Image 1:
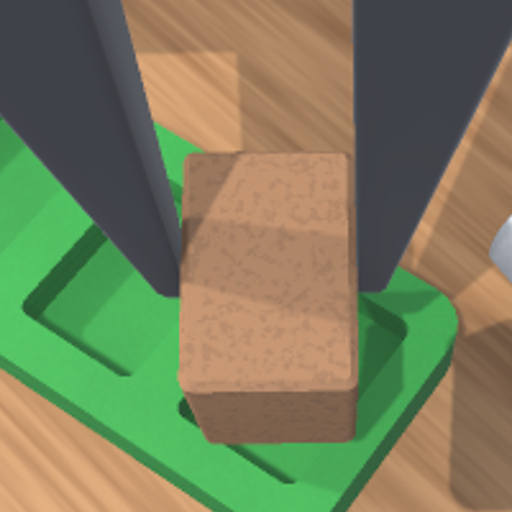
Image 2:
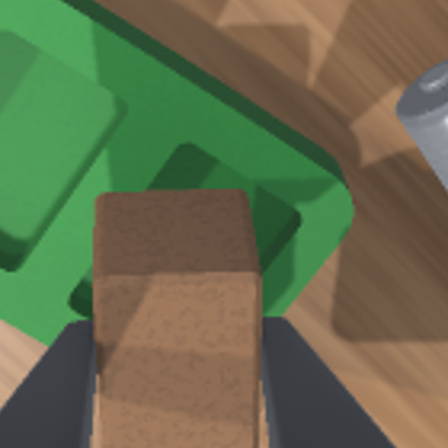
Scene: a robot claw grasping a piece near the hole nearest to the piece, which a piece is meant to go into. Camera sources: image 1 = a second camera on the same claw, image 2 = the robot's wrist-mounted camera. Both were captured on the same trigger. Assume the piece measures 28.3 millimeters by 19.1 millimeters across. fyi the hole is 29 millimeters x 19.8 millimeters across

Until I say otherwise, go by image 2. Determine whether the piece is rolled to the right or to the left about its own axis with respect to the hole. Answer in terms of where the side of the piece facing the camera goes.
left
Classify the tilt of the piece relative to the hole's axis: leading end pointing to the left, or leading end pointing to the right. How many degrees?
1° left
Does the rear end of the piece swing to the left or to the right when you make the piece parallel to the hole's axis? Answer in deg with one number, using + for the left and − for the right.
1
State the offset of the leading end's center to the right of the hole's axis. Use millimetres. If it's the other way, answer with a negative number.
-1.5
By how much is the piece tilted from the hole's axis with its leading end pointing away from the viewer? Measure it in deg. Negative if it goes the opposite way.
-6
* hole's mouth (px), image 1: (294,367)
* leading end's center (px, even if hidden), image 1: (280,340)
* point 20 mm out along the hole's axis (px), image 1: (284,291)
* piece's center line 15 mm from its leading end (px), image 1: (272,290)
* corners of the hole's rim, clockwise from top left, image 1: (297,256), (414,326), (291,489), (172,410)
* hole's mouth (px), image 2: (183,261)
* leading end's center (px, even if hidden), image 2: (173,284)
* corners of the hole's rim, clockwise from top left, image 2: (183,137), (307,217), (183,375), (62,304)
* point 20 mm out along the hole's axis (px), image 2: (187,331)
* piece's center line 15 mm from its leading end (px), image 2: (177,350)
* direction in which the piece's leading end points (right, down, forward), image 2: [0.04, -0.60, 0.80]
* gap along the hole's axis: 7.4 mm
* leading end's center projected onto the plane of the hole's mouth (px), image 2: (172,259)
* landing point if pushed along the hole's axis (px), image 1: (284,366)
